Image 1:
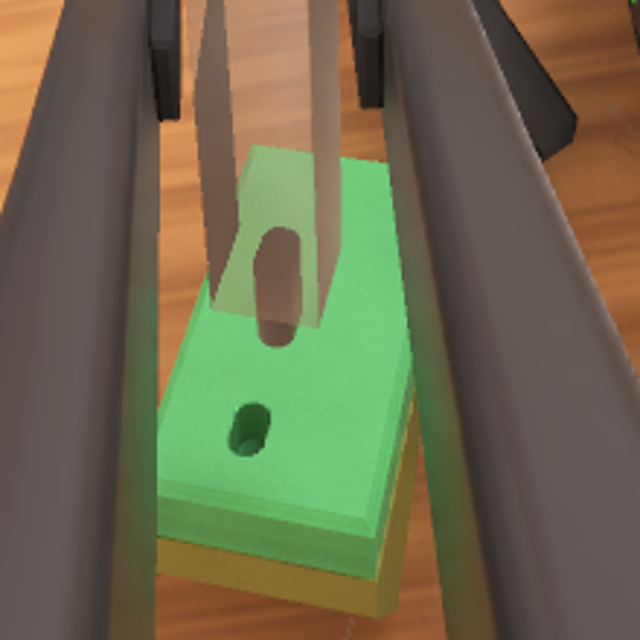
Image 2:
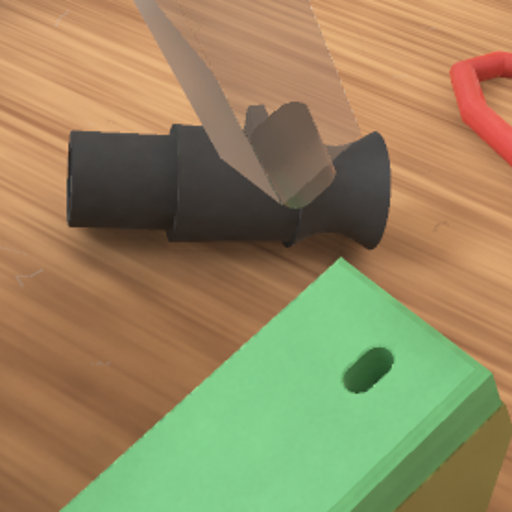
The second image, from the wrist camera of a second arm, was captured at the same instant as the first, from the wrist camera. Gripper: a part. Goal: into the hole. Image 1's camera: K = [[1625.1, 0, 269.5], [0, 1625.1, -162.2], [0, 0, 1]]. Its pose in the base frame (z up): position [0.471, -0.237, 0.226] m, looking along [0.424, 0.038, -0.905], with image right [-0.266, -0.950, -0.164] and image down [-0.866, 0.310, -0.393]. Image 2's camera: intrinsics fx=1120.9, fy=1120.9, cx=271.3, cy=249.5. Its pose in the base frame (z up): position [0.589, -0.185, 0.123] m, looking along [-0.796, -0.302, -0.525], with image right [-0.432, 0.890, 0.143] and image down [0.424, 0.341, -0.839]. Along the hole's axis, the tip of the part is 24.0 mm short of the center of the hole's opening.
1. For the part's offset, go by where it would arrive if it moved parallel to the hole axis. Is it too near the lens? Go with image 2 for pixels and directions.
No

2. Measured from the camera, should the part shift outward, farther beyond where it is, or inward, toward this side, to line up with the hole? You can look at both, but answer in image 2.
Inward

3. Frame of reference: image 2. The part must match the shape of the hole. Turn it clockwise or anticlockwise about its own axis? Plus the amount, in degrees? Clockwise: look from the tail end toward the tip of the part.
0 degrees

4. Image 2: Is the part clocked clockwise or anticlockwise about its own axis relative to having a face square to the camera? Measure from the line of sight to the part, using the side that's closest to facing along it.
Anticlockwise

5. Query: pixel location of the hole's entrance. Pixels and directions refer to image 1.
[249, 428]

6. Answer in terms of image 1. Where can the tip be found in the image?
[280, 321]

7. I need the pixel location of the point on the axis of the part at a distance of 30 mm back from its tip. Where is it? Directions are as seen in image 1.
[268, 80]

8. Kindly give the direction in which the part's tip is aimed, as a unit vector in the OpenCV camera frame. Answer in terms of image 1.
[0.04, 0.84, 0.55]

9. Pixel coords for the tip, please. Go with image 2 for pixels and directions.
[308, 186]

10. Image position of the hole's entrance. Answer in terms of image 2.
[367, 368]

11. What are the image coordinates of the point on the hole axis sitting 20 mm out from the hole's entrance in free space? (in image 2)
[320, 267]

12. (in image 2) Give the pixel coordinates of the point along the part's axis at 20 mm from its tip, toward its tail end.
[241, 44]

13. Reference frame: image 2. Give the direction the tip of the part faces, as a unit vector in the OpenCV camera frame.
[0.32, 0.57, 0.76]

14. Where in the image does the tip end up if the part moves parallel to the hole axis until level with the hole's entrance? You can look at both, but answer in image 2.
[366, 315]

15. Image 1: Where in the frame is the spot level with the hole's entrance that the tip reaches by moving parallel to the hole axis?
[289, 476]
